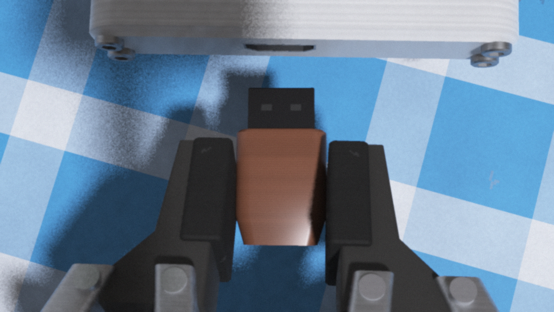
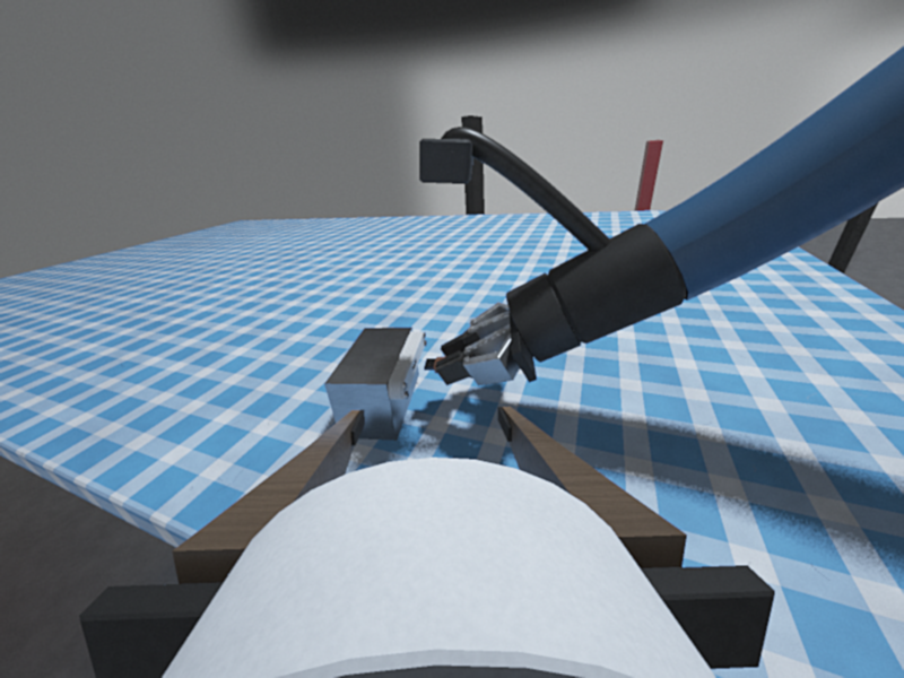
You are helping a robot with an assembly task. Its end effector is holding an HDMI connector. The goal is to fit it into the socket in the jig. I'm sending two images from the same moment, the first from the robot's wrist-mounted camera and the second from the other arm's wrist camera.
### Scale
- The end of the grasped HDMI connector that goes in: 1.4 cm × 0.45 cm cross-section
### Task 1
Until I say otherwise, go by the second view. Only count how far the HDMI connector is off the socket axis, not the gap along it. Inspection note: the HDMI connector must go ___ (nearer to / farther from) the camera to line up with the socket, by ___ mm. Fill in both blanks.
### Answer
Nearer to, 0.9 mm
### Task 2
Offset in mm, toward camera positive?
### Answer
-0.9 mm
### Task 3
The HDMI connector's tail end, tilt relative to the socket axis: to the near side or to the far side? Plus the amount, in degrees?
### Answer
far side, 0.9°
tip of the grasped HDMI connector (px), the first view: [281, 89]
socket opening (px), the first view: [279, 47]
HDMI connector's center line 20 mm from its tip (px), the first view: [281, 182]
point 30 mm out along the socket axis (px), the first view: [275, 187]
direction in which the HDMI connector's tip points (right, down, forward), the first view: [0.01, -0.99, 0.12]
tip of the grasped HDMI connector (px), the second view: [425, 365]
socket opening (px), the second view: [414, 364]
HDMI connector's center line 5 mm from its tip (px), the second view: [431, 365]
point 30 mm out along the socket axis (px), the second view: [449, 364]
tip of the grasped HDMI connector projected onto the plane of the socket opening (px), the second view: [414, 365]
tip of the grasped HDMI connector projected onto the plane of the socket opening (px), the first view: [282, 48]
